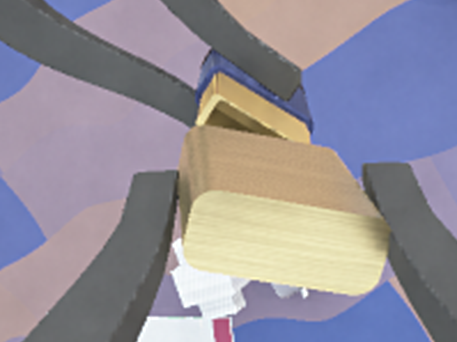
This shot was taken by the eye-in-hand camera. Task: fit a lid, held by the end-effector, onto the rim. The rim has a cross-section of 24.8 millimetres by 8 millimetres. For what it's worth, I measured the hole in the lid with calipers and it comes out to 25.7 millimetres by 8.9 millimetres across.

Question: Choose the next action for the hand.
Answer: Tilt the lid's back end 6.5 degrees to the left, pivoting on its leading end. Turn it 19.4 degrees clockwise, as seen from its back end. Then push it straight on.

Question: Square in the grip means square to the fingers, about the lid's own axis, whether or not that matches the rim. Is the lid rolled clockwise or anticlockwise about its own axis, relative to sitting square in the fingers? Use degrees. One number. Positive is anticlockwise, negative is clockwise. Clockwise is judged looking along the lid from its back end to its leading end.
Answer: -15.2

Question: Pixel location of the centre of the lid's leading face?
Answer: (258, 168)

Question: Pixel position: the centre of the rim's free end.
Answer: (255, 139)

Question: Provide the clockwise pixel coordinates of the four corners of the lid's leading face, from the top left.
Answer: (187, 120), (343, 149), (325, 212), (173, 186)

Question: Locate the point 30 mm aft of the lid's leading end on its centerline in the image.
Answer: (285, 237)

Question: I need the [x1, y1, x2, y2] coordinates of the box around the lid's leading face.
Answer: [173, 120, 343, 212]

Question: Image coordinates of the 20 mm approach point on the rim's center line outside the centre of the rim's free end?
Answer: (257, 175)

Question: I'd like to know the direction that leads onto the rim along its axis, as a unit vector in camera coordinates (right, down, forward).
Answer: [0.04, -0.38, 0.92]

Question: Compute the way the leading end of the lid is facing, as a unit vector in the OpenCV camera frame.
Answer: [-0.07, -0.36, 0.93]

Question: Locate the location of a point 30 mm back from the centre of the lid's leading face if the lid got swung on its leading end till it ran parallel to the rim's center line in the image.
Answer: (262, 241)

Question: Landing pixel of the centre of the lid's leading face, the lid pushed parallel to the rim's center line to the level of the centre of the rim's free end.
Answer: (257, 139)
